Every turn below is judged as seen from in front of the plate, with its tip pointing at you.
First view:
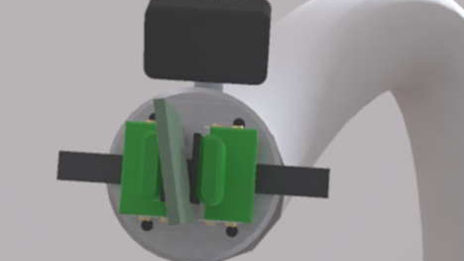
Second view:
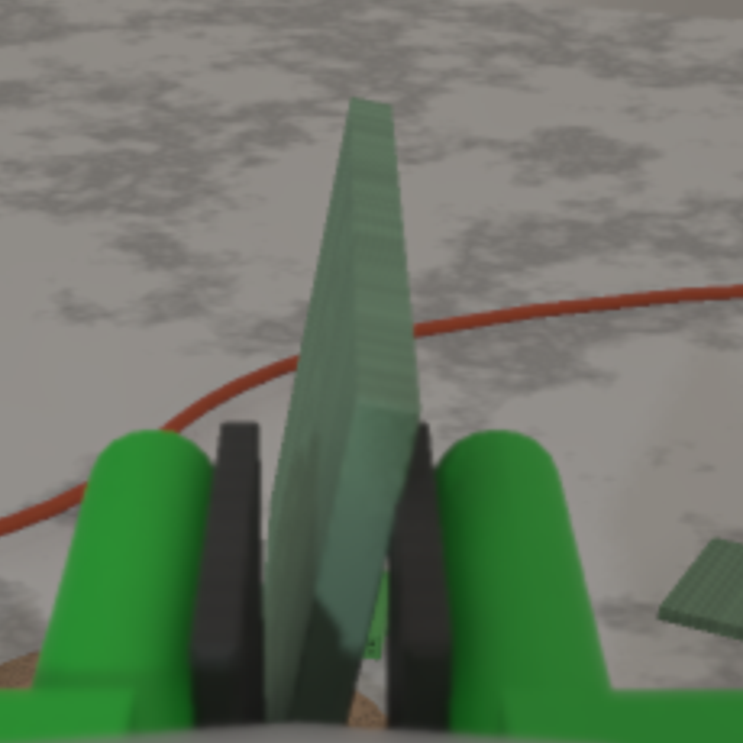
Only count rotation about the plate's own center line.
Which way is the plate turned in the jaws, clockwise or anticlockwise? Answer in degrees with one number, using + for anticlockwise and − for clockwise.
11
